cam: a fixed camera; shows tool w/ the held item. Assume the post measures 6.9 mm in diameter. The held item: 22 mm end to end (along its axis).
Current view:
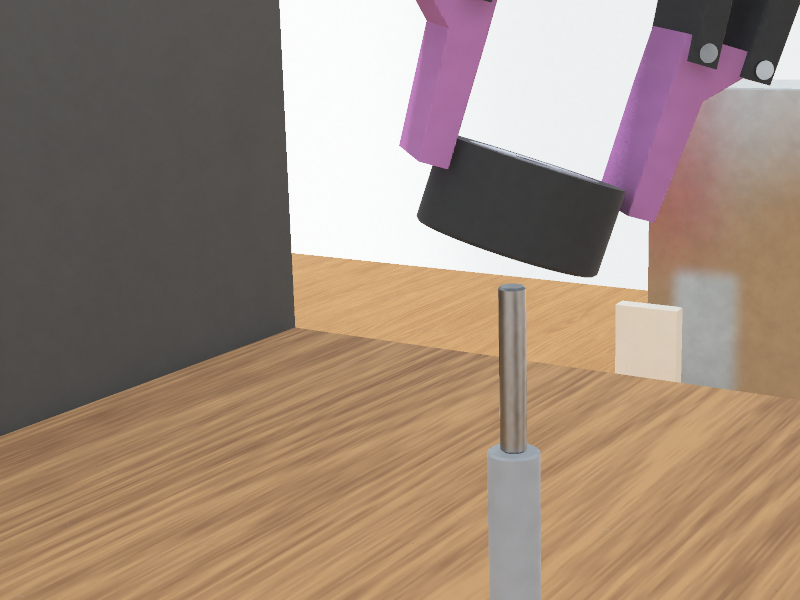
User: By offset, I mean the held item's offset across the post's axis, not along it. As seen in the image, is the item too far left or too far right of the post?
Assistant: Too far left

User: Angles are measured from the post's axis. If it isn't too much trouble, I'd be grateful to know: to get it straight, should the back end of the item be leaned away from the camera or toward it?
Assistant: Toward

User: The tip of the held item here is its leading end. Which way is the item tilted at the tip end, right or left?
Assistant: Left

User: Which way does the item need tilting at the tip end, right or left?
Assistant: Right

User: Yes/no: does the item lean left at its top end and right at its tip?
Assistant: no
